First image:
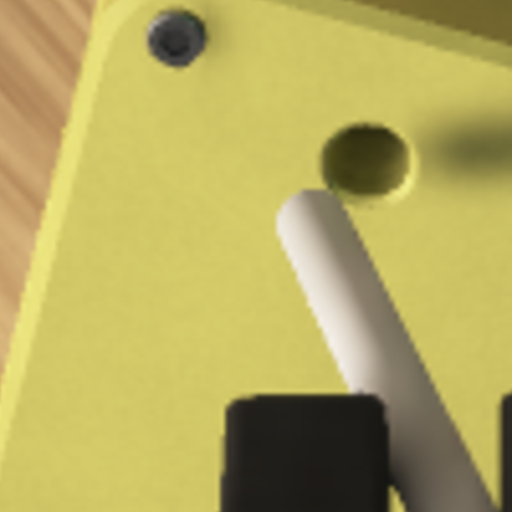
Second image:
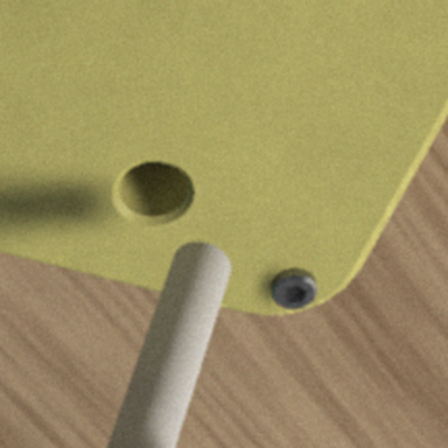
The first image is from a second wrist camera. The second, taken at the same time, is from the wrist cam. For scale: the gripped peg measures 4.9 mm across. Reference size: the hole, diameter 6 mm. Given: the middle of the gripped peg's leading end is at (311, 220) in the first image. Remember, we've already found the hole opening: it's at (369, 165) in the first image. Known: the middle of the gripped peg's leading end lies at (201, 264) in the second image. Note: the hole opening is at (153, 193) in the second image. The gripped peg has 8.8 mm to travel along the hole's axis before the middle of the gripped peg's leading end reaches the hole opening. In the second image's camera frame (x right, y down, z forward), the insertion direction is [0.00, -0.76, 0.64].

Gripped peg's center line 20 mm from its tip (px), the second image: (146, 431)
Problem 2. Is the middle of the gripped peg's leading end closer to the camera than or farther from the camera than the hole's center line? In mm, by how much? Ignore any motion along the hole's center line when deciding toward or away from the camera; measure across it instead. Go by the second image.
Farther, 0.7 mm
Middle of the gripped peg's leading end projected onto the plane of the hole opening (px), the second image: (198, 197)
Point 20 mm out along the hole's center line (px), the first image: (366, 307)
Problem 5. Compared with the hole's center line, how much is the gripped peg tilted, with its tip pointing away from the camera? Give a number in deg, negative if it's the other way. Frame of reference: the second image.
+1.0
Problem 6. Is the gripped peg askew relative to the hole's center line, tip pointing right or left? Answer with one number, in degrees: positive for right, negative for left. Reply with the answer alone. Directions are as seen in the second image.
+14.4
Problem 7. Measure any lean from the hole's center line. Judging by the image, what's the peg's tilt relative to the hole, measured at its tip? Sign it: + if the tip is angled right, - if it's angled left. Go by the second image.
14.4°
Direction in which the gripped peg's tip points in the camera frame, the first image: [-0.31, -0.54, 0.78]
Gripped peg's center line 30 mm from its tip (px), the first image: (423, 452)
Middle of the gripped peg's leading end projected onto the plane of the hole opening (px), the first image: (314, 160)
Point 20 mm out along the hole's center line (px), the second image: (158, 353)
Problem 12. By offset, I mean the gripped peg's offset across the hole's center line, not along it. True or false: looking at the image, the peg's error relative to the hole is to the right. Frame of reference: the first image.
False
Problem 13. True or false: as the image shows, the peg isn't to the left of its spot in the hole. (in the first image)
False
